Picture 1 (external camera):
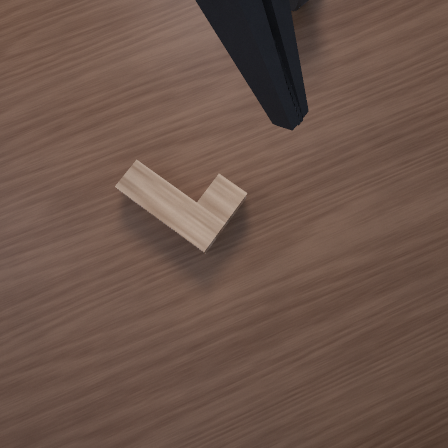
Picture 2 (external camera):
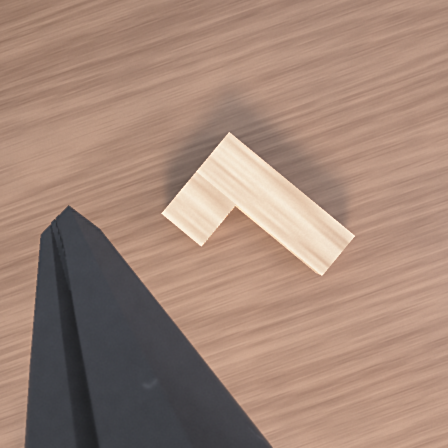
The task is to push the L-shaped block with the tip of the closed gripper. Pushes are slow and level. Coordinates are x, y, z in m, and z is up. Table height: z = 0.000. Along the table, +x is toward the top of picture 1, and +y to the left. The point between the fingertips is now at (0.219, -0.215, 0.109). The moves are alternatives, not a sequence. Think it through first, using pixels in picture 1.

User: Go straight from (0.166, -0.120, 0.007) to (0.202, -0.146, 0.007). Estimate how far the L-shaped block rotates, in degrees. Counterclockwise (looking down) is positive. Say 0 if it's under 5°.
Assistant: Center of mass: (184, 205)
Path: (135, 254) to (172, 206)
Looking along the push, its line passes 0.007 m left of the center of mass.
Pushing on the left turns it clockwise.
Answer: -15

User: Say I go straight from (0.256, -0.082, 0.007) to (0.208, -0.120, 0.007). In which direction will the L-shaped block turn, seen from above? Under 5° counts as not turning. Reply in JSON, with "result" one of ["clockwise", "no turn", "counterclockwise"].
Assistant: Center of mass: (184, 205)
Path: (92, 138) to (138, 198)
Looking along the push, its line passes 0.023 m right of the center of mass.
Pushing on the right turns it counterclockwise.
Answer: {"result": "counterclockwise"}

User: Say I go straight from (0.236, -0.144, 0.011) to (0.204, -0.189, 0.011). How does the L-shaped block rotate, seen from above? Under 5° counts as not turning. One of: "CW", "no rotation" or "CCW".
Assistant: Center of mass: (184, 205)
Path: (170, 160) to (230, 202)
Looking along the push, its line passes 0.022 m left of the center of mass.
Pushing on the left turns it clockwise.
Answer: CW
